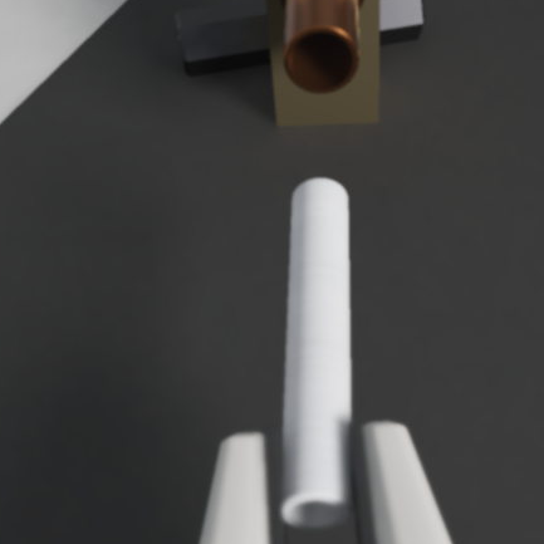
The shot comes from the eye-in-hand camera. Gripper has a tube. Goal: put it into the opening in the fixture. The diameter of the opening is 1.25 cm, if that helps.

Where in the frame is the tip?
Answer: [319, 200]

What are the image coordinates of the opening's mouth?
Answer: [321, 61]

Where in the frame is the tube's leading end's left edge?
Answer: [292, 200]

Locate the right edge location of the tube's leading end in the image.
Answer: [347, 201]

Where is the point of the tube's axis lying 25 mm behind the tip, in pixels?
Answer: [318, 307]

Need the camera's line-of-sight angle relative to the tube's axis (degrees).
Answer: 41

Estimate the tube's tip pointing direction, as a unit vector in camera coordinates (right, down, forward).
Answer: [0.02, -0.81, 0.58]

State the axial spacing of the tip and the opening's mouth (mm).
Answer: 39.4

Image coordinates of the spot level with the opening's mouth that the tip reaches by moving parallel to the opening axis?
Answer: [321, 67]

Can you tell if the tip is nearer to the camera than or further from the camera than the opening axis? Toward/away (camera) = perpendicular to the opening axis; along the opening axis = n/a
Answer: Further

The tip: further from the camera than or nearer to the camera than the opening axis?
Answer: Further
